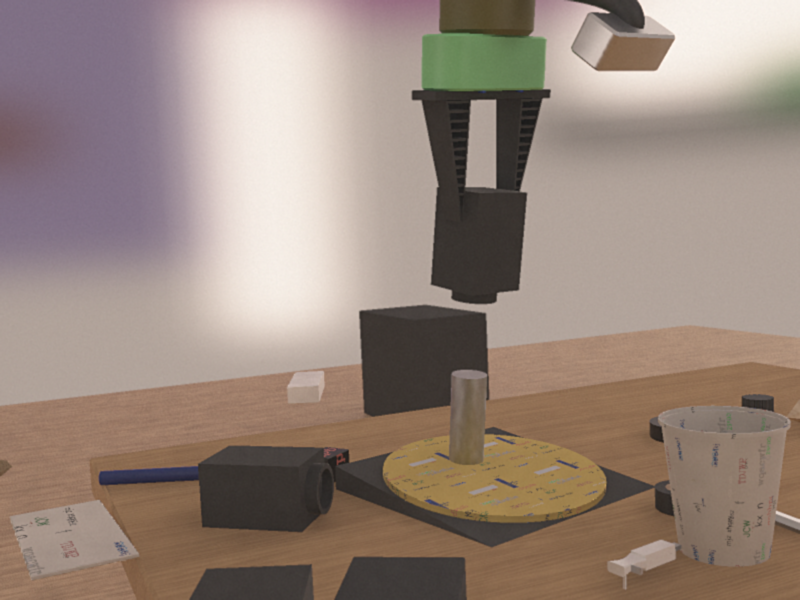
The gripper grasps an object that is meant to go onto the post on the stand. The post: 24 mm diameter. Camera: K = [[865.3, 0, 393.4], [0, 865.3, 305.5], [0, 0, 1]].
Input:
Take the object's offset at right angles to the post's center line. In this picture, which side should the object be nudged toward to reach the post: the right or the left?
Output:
It should be nudged toward the left.

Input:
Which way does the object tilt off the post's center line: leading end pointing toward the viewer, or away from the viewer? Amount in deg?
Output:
Away, 1°

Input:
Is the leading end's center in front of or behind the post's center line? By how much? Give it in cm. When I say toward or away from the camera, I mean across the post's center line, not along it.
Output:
Unclear from this view: somewhere between 0.20 cm in front and 1.00 cm behind. A closer look or another angle would help.

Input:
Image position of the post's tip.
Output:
(469, 374)

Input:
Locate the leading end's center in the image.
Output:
(473, 299)

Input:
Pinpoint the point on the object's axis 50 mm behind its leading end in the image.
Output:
(479, 225)

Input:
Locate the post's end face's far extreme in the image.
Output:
(469, 370)

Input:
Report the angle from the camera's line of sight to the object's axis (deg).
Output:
79°

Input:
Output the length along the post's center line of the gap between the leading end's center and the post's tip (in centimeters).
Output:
5.07 cm

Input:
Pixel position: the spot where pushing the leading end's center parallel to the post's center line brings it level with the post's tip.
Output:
(471, 373)

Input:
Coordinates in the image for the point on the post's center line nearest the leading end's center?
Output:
(472, 300)
